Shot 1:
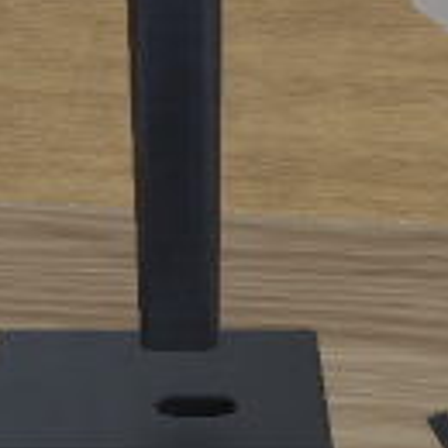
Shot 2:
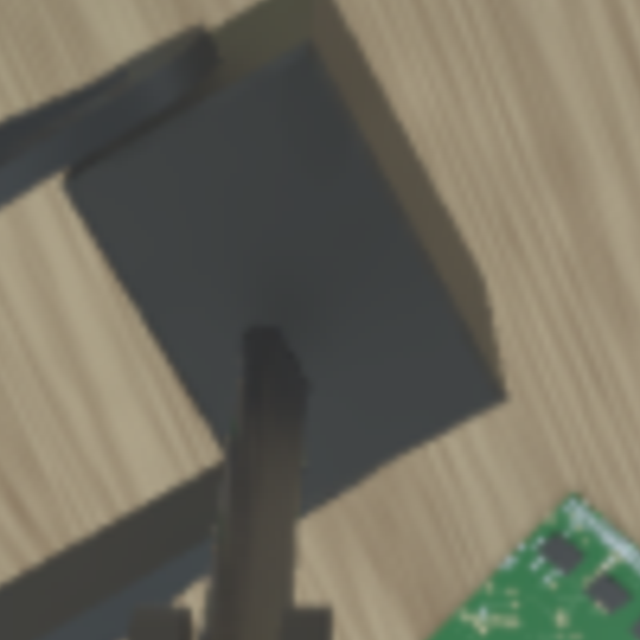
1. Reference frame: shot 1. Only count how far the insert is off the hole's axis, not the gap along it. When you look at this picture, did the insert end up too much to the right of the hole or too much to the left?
left
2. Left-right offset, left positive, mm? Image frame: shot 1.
1.6 mm
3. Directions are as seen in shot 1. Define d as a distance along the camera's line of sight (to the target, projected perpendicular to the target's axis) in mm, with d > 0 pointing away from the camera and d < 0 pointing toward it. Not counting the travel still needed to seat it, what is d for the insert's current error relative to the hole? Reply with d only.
1.2
